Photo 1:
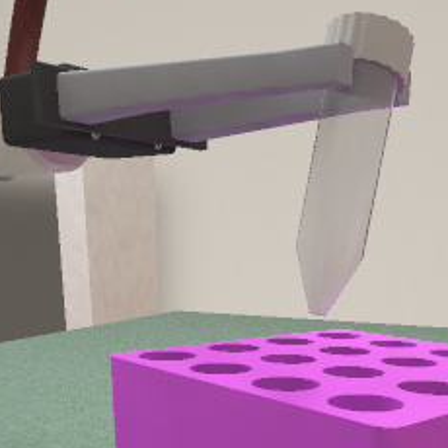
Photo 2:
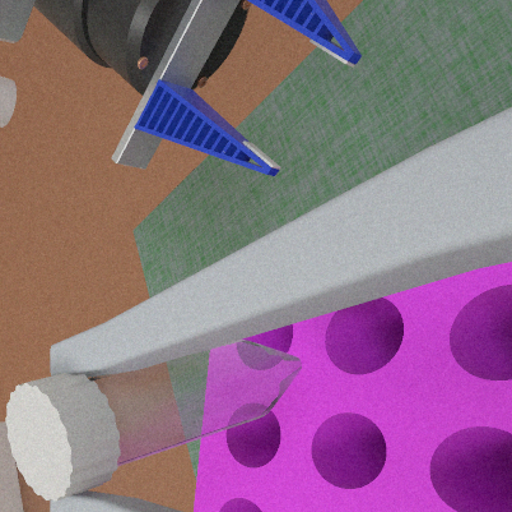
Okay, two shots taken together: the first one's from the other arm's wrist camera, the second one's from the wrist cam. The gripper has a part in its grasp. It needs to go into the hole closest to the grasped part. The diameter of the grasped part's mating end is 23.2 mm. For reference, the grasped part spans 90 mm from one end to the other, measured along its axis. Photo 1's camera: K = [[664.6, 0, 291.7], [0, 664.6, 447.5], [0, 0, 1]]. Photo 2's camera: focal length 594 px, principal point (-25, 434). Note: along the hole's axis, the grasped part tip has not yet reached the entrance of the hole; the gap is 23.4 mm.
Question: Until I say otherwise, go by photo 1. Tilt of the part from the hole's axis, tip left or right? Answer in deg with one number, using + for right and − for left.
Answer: -9
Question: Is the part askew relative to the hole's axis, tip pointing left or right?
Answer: left
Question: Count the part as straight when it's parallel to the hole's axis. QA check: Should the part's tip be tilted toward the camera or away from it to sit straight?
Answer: The tip should be tilted 11° away from the camera.
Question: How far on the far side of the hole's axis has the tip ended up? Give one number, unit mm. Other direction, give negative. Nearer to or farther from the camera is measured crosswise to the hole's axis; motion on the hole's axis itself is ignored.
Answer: 4
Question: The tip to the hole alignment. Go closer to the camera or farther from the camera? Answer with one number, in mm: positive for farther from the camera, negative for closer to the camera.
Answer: -4
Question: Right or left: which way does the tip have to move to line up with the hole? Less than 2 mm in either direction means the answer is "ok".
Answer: left
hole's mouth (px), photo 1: (285, 383)
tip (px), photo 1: (317, 314)
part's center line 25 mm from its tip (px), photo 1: (331, 240)
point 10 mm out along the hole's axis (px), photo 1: (286, 354)
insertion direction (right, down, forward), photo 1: [-0.02, 0.95, 0.30]
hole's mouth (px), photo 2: (362, 335)
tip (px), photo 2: (293, 365)
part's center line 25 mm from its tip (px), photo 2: (232, 383)
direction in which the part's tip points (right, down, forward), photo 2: [0.89, -0.25, 0.39]
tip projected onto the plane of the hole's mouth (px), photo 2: (344, 368)
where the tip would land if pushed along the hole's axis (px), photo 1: (315, 381)
